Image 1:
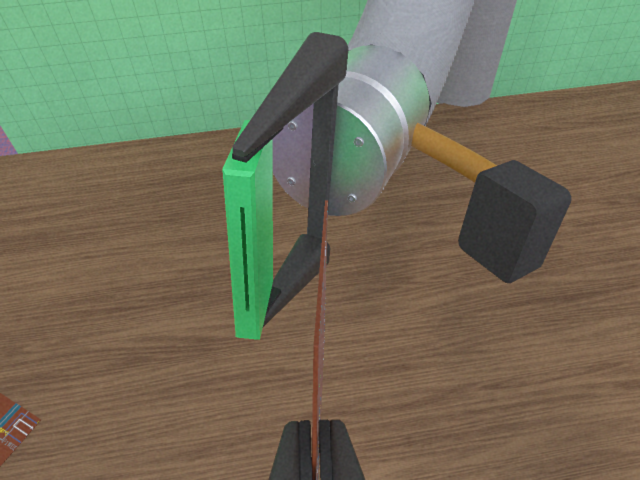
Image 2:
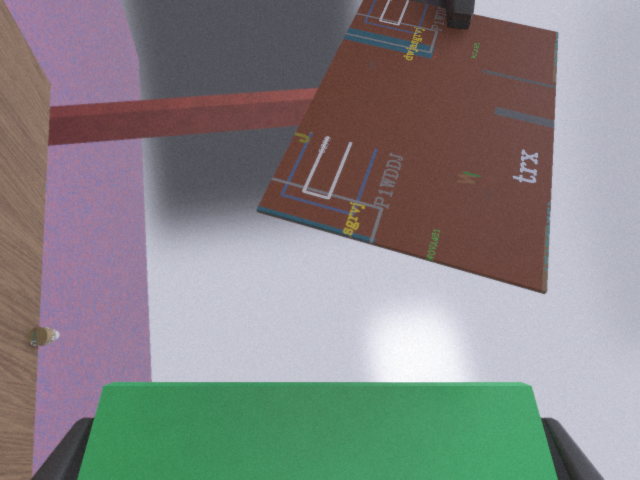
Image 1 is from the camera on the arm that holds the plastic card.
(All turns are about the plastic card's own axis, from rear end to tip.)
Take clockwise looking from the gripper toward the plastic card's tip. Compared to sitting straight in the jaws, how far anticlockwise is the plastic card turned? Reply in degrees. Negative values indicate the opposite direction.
-2
